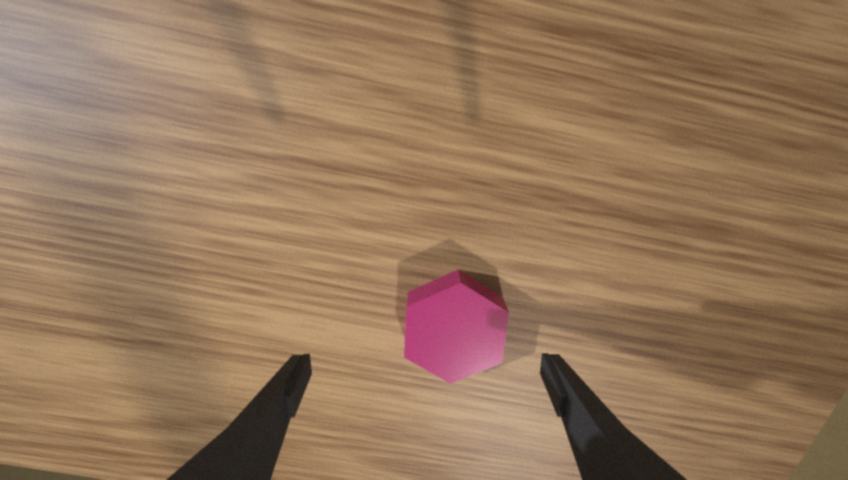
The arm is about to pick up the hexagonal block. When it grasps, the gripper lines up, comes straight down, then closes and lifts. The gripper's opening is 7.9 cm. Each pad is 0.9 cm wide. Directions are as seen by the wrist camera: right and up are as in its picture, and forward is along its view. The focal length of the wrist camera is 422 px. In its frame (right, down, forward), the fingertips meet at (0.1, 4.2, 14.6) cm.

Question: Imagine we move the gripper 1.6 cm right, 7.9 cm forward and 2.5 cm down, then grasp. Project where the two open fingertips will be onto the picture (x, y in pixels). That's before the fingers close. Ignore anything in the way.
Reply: (381, 366) and (529, 366)

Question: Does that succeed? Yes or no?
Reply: No

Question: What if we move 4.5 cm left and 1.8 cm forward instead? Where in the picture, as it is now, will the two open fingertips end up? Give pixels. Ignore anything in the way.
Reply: (207, 349) and (411, 349)

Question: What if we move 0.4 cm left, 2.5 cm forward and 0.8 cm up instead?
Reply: (319, 324) and (513, 324)

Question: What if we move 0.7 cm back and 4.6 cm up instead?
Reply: (305, 229) and (546, 228)

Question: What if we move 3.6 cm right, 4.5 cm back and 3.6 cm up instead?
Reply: (410, 267) and (743, 266)
